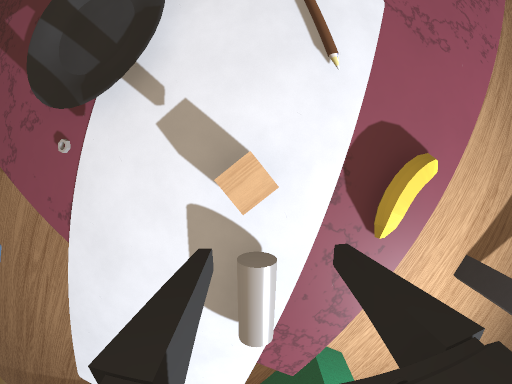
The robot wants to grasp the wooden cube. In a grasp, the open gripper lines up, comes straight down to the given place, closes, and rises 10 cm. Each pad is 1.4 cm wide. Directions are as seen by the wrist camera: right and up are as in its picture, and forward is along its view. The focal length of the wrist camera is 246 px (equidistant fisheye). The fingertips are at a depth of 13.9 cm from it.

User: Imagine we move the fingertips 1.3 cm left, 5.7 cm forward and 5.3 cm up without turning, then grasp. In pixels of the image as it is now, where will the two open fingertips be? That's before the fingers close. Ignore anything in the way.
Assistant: [208, 175] and [298, 173]

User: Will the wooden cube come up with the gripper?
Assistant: Yes.

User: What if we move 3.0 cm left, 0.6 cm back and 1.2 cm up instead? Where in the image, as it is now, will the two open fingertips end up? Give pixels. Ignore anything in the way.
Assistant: [159, 238] and [286, 238]

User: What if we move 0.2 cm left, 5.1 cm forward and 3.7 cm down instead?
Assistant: [222, 284] and [310, 281]
